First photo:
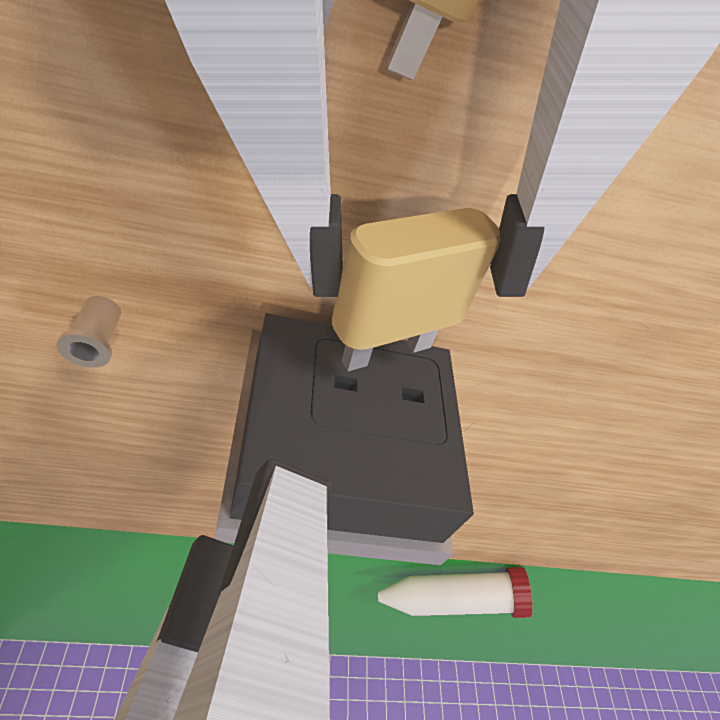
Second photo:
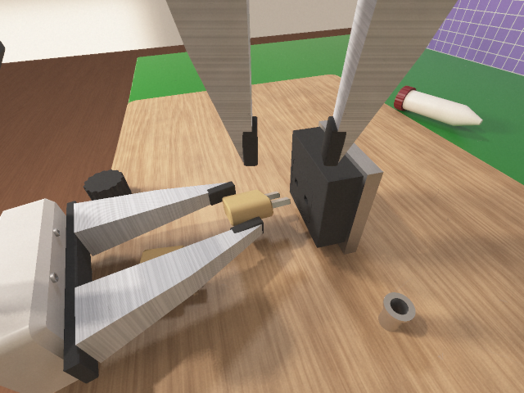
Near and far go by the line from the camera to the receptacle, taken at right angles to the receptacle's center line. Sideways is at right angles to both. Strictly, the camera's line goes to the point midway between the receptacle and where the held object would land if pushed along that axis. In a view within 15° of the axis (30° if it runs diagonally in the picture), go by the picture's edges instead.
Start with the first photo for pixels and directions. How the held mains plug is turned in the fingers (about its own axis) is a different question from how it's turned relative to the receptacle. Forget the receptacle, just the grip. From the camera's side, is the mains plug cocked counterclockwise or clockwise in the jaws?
counterclockwise
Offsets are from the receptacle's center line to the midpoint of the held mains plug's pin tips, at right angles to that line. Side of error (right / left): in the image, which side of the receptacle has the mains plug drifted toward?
Left
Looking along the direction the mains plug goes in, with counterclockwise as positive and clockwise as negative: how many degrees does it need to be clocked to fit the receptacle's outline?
-27°
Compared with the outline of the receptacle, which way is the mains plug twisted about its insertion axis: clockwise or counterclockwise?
It's twisted counterclockwise.
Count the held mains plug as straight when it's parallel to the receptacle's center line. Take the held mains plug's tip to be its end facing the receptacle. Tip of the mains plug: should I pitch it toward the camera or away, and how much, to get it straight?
Toward, 3°
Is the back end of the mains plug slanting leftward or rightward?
It slants leftward.
